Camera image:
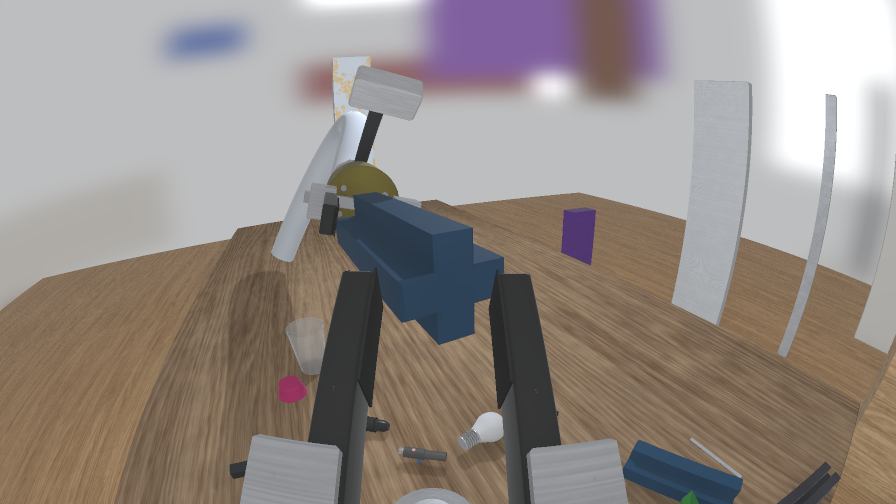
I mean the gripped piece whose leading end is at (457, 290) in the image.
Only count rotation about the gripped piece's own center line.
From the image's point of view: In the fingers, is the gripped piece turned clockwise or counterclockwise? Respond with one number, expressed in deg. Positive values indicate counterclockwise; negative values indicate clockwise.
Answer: 16

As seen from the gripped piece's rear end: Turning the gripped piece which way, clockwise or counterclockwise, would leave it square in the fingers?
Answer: Counterclockwise

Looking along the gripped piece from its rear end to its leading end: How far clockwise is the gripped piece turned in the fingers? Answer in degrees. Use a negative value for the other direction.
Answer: 16
